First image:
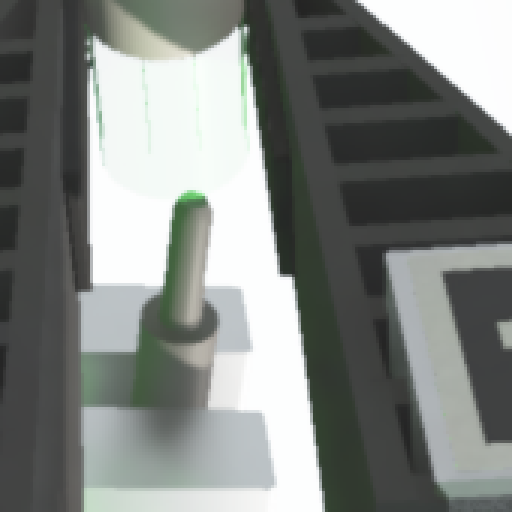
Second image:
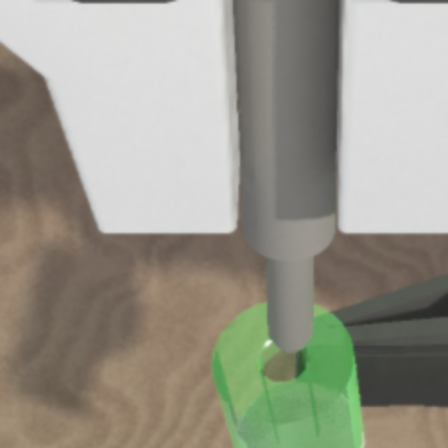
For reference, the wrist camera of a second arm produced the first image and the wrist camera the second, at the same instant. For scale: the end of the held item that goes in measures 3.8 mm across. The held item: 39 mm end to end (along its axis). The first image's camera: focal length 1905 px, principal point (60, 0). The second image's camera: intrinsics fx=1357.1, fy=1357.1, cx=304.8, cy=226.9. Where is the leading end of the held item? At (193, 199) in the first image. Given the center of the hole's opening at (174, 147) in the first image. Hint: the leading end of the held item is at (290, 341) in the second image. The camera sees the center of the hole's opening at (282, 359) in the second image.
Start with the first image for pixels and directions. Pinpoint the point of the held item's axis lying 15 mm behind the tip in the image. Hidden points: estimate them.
(178, 328)
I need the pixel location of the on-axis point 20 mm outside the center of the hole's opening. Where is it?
(187, 307)
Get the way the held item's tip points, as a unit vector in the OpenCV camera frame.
[0.06, -0.84, -0.54]
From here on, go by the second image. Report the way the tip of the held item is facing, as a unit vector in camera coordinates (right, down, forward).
[0.00, 0.70, 0.71]
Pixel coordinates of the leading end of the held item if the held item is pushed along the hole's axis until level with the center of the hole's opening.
(296, 371)
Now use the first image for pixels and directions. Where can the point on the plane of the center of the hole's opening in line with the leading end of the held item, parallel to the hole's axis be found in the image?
(190, 156)
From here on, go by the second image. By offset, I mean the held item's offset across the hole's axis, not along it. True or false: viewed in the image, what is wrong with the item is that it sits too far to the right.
True
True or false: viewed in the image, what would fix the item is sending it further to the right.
False
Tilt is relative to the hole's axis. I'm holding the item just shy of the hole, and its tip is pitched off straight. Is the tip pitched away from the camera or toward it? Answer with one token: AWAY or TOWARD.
TOWARD
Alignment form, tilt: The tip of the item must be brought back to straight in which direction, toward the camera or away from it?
The tip must be brought back 8° away from the camera.
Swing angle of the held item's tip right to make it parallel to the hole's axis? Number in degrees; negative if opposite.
7
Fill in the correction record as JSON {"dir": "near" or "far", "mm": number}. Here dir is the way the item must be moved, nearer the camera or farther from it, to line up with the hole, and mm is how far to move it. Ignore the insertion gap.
{"dir": "far", "mm": 1.4}
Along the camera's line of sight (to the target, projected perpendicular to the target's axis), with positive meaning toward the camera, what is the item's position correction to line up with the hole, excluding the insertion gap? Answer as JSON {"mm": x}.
{"mm": -1.4}
